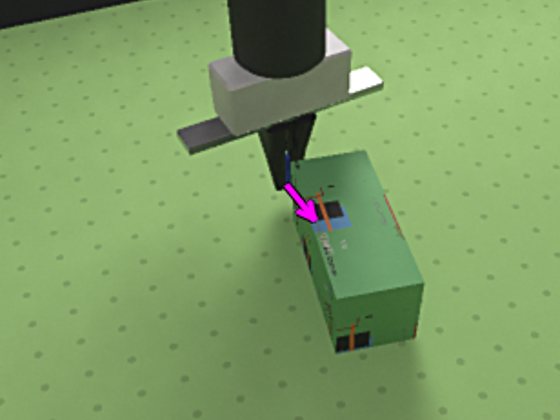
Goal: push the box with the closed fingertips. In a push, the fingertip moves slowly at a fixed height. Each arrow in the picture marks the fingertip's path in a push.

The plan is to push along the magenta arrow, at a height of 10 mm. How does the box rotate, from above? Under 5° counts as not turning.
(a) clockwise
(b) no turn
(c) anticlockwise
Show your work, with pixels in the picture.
The push goes from (287, 186) to (313, 218).
In the picture, it goes mostly down.
The center of mass is at (351, 247). Projected to the push's height, it's at (350, 264).
The push's line passes through the center of mass.
Pushing down, through the center of mass, slides it with almost no turn.
Answer: b
